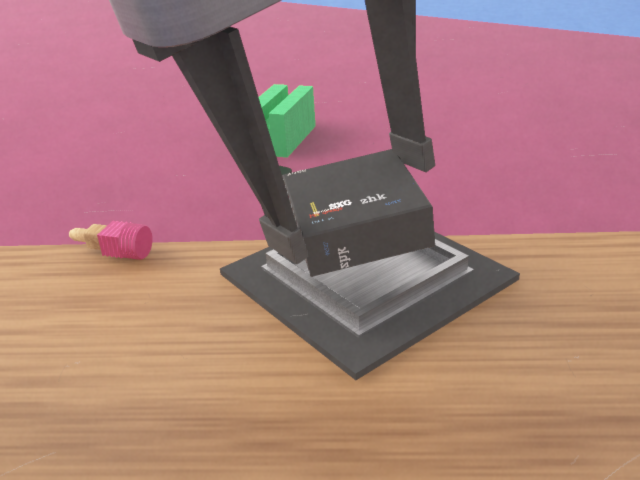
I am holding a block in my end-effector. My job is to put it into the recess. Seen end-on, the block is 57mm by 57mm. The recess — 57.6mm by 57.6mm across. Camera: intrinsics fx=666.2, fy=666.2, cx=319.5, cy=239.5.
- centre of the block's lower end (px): [357, 228]
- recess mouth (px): [365, 254]
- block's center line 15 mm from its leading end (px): [353, 201]
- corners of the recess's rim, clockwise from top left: [282, 253], [369, 213], [450, 255], [360, 304]
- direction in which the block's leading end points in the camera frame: [0.15, 0.81, 0.57]
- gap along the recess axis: 14.5 mm
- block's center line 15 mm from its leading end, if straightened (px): [357, 200]
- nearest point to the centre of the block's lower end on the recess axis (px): [364, 228]
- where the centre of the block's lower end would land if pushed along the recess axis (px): [358, 254]

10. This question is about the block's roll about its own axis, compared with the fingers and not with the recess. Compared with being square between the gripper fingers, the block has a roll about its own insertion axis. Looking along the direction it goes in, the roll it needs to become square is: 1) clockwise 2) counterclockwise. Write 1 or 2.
2

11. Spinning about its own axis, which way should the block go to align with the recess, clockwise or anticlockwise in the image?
It should go anticlockwise.

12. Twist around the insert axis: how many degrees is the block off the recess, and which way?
28°, clockwise

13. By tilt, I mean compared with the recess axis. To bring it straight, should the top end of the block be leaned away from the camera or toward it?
Lean it 5 degrees away from the camera.

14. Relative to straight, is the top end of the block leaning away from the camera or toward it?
It leans 5 degrees toward the camera.

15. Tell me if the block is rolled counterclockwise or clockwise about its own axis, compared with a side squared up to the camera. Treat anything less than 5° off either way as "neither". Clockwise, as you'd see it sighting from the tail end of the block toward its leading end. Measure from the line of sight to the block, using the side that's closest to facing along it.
counterclockwise

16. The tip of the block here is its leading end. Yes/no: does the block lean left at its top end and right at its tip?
yes

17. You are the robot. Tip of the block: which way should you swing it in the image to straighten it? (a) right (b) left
b

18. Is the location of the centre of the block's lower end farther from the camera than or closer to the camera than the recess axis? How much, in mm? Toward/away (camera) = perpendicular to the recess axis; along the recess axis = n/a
0.2 mm farther

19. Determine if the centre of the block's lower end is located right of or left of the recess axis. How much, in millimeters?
3.1 mm left

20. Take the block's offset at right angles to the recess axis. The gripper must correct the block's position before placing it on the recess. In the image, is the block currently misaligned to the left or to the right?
To the left
